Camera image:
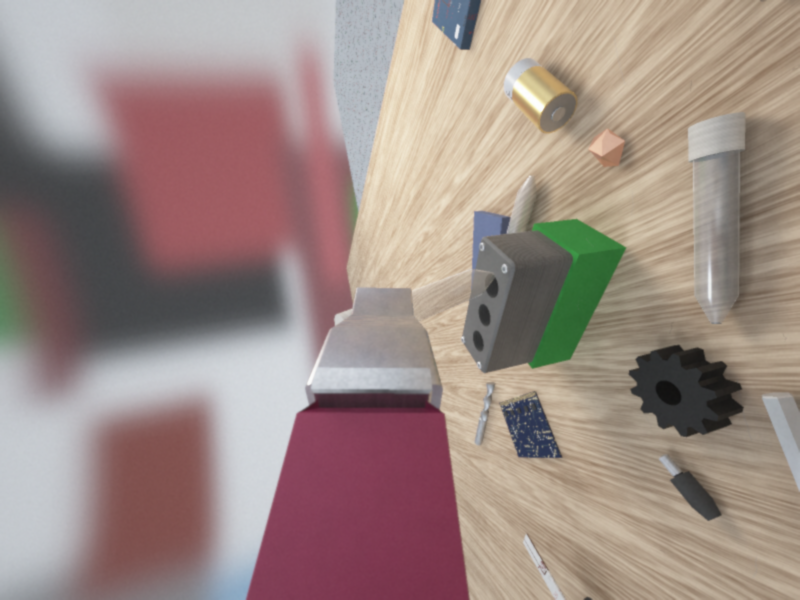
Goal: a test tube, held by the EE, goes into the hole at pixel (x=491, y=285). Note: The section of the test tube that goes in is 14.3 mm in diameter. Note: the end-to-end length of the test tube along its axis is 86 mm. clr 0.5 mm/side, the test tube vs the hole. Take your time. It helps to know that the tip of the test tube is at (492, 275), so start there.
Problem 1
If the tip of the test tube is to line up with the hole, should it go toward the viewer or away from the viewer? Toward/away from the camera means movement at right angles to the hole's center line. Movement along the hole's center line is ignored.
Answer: Away
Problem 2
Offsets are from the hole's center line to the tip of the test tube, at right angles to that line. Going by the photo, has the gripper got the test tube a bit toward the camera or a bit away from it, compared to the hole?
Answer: A bit toward the camera, 26.4 mm.
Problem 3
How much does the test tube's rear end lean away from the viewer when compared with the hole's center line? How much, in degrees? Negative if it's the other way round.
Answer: -14
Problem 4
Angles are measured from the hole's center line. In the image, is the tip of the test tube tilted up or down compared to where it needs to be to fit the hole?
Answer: up
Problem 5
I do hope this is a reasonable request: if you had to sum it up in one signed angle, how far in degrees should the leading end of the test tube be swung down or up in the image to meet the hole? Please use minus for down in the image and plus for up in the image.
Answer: -10°
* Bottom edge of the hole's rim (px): (493, 298)
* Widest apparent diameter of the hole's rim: 25 px
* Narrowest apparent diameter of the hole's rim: 13 px
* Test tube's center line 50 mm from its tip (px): (415, 306)
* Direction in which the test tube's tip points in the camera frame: [0.83, -0.31, 0.46]
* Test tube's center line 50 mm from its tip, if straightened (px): (401, 289)
